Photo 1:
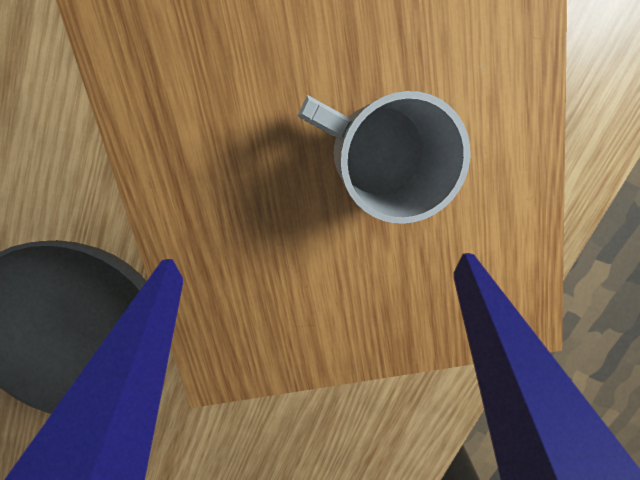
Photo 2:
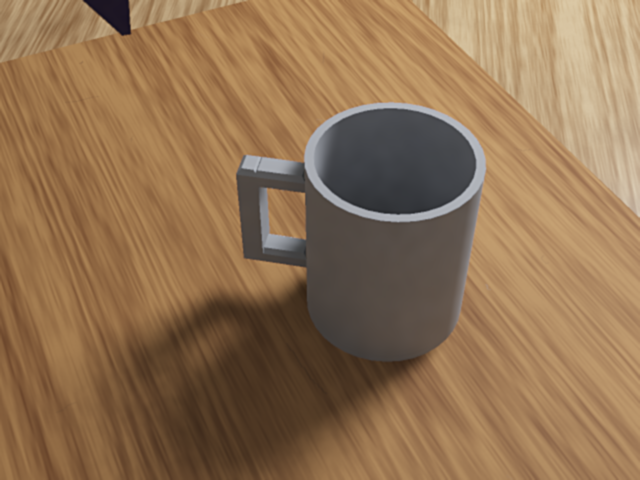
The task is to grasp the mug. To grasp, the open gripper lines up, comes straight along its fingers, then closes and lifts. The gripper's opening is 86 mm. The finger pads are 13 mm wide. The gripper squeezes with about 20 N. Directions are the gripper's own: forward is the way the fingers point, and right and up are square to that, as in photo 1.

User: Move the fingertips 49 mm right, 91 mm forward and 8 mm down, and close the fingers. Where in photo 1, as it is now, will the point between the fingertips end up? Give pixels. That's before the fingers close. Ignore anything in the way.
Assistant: (417, 115)

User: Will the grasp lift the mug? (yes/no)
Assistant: no

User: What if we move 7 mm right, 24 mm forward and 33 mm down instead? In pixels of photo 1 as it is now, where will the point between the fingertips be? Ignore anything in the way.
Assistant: (334, 262)

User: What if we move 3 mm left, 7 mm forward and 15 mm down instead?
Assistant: (310, 275)

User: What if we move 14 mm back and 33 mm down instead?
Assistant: (319, 352)

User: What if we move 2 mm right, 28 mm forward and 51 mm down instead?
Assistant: (322, 277)
